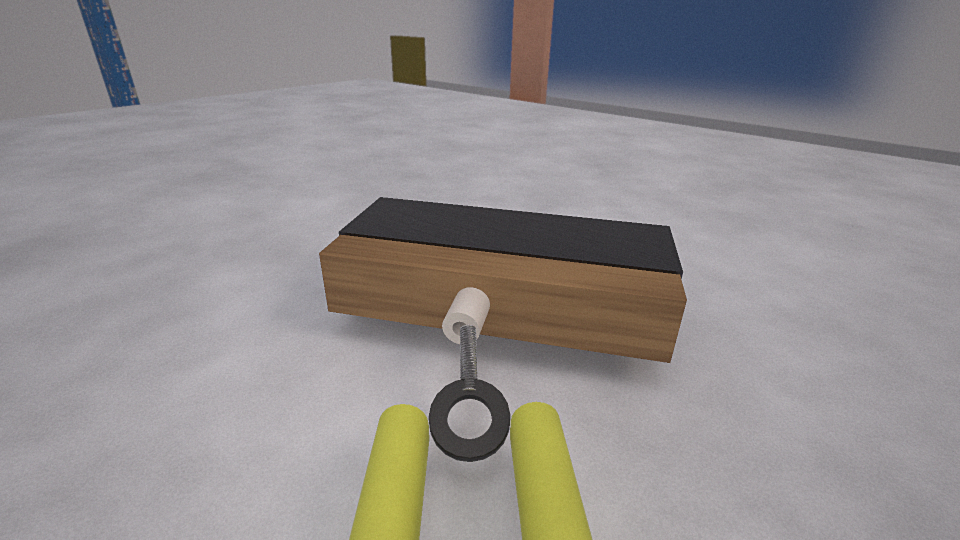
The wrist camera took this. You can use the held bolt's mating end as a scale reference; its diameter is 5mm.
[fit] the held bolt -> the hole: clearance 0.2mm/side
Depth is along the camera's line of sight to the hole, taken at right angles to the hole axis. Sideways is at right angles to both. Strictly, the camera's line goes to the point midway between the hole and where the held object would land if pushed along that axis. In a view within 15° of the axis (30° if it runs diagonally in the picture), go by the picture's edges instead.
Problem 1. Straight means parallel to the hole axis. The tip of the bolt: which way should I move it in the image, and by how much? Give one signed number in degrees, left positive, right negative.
-21°

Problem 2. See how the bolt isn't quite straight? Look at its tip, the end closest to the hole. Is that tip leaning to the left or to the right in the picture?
Left

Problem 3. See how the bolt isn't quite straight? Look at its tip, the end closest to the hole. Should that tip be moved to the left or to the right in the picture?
Right

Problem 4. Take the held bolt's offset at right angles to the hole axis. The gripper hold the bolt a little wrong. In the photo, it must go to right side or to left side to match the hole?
Left side

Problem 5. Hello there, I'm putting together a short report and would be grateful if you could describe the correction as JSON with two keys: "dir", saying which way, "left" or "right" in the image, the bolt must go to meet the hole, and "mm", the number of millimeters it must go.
{"dir": "left", "mm": 1.9}

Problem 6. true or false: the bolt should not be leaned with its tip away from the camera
false

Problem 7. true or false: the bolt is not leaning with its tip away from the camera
true

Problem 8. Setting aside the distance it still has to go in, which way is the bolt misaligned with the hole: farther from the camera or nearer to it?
Nearer
